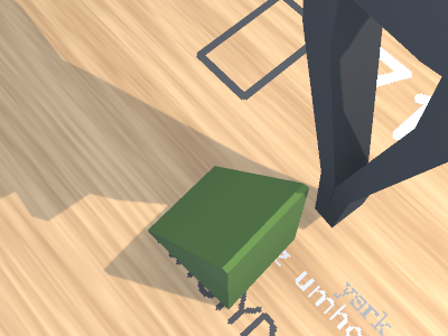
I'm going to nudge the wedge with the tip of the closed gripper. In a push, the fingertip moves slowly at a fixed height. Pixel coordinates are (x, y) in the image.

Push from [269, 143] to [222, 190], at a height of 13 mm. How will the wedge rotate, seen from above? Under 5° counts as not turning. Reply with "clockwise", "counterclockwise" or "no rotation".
counterclockwise
